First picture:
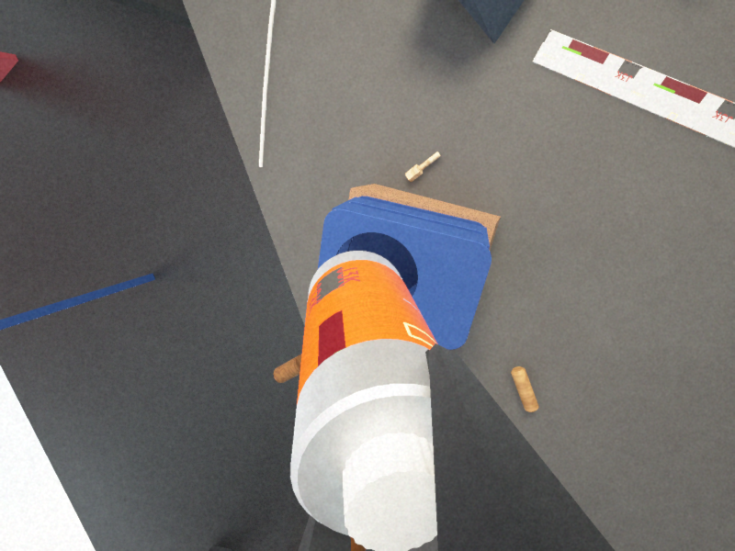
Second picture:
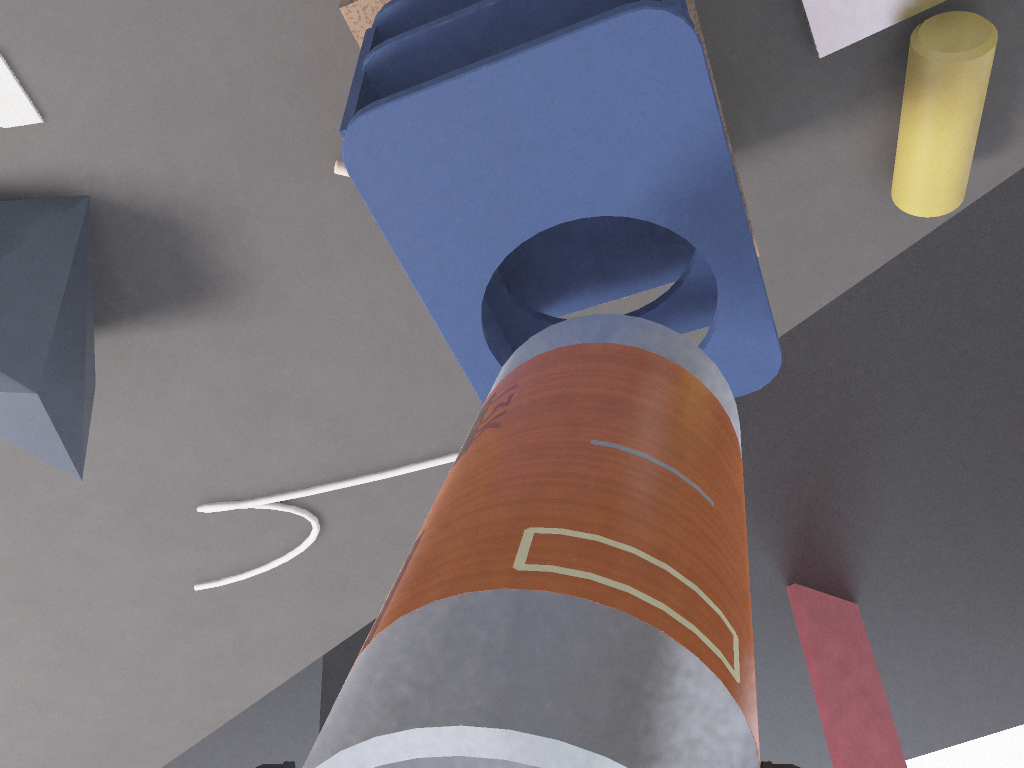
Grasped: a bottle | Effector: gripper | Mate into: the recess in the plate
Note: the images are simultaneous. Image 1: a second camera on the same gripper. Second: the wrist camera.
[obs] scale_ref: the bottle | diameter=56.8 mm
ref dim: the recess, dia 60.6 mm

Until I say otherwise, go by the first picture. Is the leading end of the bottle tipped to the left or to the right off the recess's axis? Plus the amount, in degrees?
Left, 21.5 degrees
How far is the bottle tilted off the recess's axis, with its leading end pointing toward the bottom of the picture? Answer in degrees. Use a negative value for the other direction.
-0.3
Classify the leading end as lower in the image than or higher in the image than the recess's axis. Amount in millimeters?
Higher, 0.8 mm
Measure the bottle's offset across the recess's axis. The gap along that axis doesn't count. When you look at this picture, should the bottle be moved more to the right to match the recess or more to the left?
right
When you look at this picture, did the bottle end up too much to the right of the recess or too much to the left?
left
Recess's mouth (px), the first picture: (374, 274)
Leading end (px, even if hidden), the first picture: (356, 295)
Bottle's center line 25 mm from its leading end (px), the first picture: (360, 314)
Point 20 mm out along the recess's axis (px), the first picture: (366, 285)
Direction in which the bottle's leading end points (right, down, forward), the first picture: [-0.13, -0.33, 0.93]
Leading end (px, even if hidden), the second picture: (611, 428)
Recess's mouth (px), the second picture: (599, 317)
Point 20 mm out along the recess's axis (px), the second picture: (605, 370)
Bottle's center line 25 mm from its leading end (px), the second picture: (599, 484)
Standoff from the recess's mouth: 37.8 mm
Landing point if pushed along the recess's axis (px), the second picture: (599, 322)
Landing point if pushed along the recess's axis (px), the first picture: (372, 273)
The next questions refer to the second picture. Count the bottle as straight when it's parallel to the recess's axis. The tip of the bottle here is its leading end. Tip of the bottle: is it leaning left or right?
Right.
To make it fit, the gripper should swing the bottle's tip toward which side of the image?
Left
